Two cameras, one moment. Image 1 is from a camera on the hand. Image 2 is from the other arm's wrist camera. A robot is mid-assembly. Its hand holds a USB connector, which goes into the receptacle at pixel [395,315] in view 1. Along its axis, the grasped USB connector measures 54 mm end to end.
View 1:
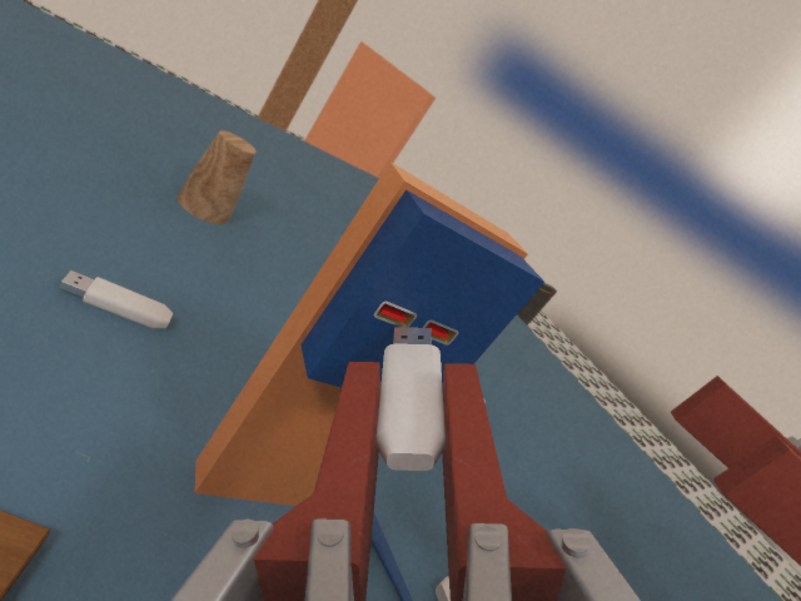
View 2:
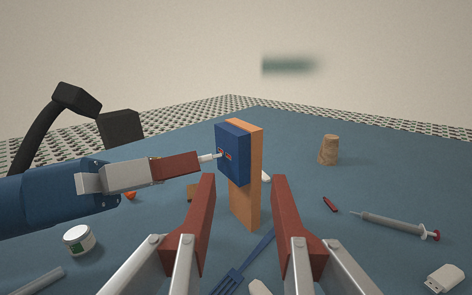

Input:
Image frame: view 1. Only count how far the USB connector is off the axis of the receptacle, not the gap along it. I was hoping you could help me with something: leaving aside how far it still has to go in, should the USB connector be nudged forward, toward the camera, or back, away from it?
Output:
forward
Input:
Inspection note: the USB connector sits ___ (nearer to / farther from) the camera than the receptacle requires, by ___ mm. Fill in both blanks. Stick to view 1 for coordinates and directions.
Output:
Farther from, 7.4 mm
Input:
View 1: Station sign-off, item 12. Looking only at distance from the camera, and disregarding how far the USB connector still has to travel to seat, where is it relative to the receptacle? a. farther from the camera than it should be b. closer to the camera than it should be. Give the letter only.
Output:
a
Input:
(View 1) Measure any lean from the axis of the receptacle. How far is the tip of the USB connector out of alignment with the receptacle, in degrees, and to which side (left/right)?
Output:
15.0 degrees, right
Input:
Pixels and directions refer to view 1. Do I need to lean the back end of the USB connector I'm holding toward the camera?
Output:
No.
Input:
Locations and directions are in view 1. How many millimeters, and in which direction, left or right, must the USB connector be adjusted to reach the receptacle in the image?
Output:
2.5 mm, left
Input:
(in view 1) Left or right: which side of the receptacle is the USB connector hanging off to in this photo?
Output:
right
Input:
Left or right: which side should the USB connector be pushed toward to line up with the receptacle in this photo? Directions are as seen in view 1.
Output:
left
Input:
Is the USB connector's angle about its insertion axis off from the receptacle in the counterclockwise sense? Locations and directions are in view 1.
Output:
Yes.
